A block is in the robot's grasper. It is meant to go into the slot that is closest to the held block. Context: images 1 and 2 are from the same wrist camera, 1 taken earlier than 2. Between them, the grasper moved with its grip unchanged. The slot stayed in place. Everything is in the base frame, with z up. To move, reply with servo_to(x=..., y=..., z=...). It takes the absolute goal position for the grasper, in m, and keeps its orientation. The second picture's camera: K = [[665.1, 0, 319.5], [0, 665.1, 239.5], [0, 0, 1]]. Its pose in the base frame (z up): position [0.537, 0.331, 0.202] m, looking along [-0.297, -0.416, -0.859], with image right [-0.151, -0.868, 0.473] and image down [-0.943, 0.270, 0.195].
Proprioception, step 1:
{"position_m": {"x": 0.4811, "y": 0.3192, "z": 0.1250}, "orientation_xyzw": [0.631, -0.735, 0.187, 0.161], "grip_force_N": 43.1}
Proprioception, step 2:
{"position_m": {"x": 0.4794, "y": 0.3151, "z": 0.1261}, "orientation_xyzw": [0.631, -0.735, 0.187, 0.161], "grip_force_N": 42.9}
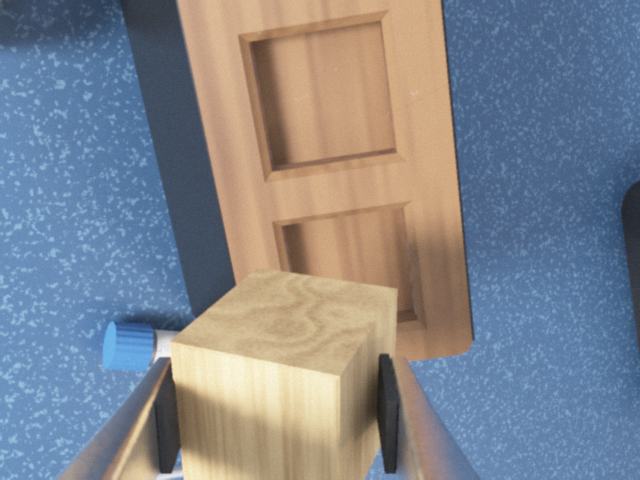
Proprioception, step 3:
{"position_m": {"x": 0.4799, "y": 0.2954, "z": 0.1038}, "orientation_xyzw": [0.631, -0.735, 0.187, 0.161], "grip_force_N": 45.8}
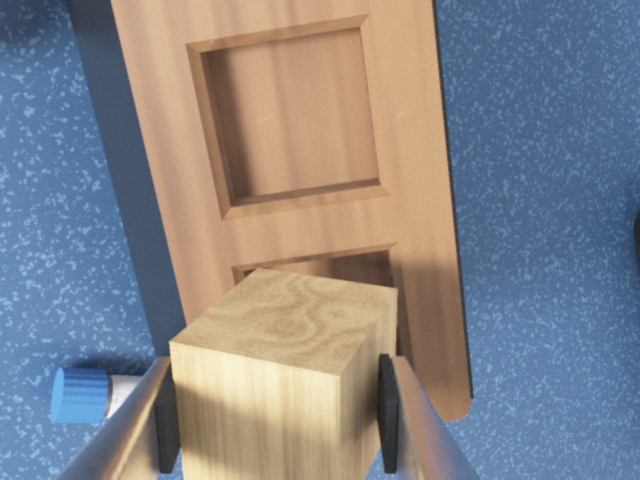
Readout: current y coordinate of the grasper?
0.2954
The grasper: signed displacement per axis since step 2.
{"x": 0.0005, "y": -0.0197, "z": -0.0223}
